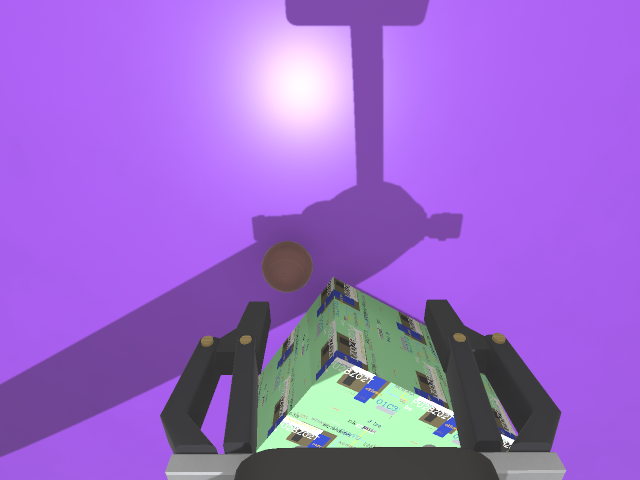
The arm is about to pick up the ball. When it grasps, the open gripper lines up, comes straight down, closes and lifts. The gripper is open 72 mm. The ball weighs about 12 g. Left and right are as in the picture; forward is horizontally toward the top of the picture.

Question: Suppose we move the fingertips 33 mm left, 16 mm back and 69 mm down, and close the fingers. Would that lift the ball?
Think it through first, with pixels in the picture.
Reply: Open fingertips: [234, 264] and [344, 263]
Their height above the table: 17 mm
Way in: clear.
The fingers overlap it by 16 mm from their tips.
Width at the pads: 32 mm
Once gripped, the pads press on it head-on.
Weight: about 12 g
Center of mass: [287, 266], 3 mm horizontally from the middle of where it's gripped
The pads can hold that.
Answer: Yes
